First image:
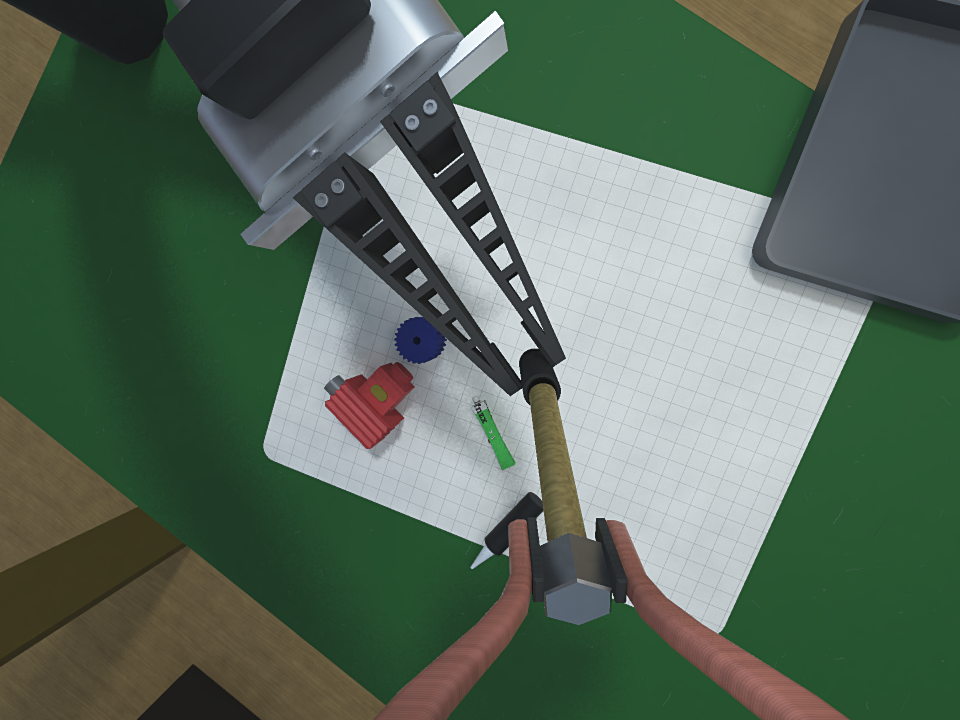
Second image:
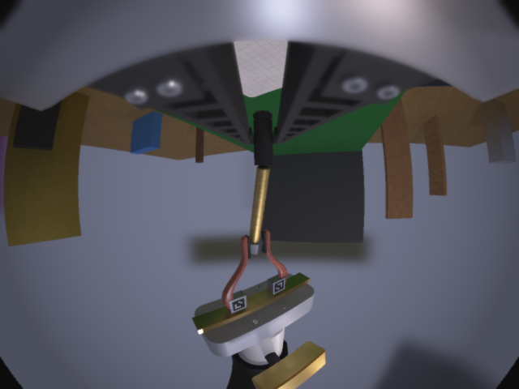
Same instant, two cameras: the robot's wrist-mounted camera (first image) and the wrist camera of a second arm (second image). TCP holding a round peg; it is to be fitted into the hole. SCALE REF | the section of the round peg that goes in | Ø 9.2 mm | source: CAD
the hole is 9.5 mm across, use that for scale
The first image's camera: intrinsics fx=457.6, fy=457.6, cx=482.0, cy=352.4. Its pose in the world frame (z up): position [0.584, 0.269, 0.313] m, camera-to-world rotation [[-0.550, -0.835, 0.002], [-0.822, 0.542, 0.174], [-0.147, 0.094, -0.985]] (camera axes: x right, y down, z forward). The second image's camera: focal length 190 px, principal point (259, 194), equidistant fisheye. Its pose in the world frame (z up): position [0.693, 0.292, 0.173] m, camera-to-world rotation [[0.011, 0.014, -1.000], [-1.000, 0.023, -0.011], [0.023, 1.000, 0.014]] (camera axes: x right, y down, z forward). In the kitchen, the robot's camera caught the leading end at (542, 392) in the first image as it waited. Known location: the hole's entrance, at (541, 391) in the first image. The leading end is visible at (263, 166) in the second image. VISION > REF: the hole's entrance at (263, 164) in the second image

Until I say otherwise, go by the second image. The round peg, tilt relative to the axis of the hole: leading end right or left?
right
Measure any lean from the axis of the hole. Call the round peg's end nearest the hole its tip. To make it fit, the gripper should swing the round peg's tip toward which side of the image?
Left
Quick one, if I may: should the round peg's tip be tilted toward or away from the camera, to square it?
Away
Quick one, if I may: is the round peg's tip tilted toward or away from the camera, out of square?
Toward
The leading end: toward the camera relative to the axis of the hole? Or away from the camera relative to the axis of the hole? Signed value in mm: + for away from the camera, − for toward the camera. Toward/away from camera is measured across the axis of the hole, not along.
0.0
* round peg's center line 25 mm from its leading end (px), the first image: (550, 441)
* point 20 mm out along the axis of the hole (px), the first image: (547, 413)
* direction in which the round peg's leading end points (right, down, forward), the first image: [0.02, -0.50, 0.87]
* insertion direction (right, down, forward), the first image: [0.04, -0.25, 0.97]
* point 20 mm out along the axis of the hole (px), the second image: (264, 193)
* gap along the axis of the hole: 1.1 mm
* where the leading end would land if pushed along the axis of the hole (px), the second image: (263, 164)
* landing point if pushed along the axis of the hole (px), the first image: (541, 391)
